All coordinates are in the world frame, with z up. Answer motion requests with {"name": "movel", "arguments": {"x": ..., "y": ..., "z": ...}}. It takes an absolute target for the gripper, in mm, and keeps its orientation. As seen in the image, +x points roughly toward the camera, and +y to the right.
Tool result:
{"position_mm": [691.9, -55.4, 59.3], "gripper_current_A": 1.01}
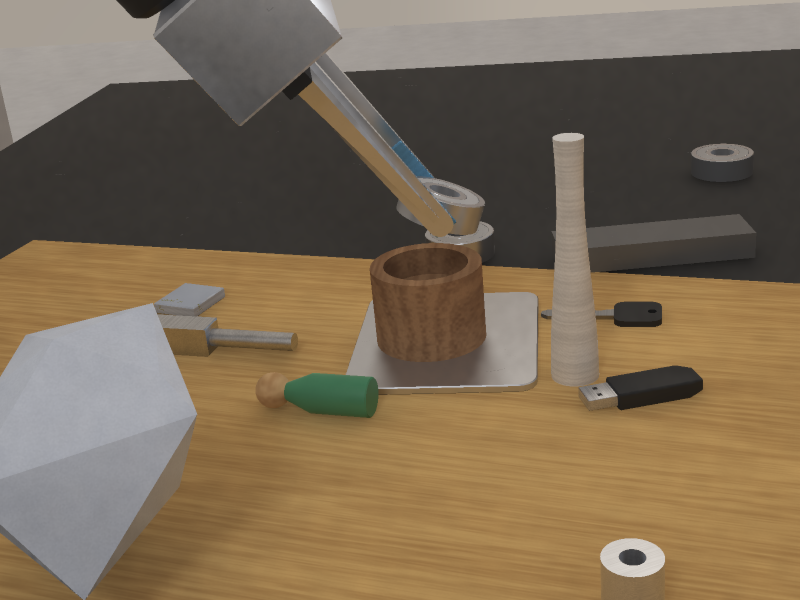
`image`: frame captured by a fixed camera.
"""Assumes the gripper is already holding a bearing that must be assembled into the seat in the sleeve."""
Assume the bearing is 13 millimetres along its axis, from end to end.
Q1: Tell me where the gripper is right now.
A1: [691.9, -55.4, 59.3]

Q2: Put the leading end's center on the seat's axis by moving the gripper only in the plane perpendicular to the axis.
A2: {"name": "movel", "arguments": {"x": 698.9, "y": -61.0, "z": 59.3}}
